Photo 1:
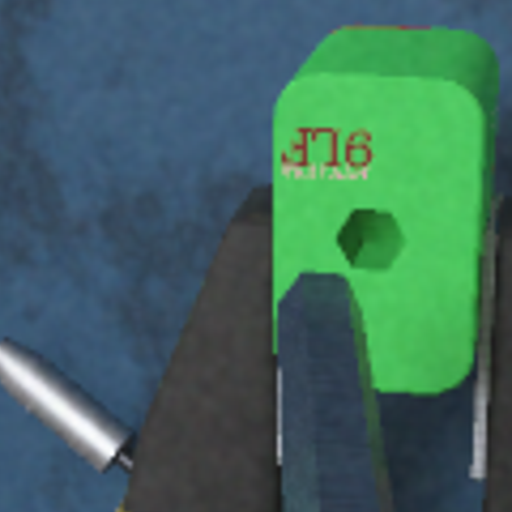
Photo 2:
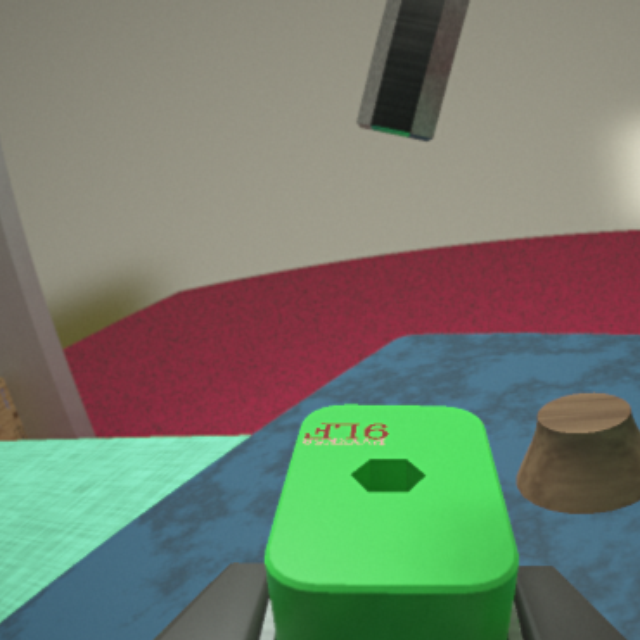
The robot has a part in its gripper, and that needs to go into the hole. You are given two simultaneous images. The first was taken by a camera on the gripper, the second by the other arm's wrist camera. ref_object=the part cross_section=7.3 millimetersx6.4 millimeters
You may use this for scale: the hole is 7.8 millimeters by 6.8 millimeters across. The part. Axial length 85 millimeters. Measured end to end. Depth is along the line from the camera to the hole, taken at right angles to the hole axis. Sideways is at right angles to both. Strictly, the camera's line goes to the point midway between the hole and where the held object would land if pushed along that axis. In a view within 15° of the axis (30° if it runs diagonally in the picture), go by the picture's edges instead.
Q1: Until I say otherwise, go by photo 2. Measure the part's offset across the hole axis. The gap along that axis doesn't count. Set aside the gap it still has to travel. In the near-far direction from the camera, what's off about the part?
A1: It's too far from the camera.
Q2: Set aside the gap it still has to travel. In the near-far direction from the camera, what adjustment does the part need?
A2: Move it nearer the camera.
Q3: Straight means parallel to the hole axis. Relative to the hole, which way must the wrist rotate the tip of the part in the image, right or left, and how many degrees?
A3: Right, 11 degrees
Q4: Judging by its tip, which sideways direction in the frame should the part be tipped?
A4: Right
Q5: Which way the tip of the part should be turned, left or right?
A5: It should be turned to the right.
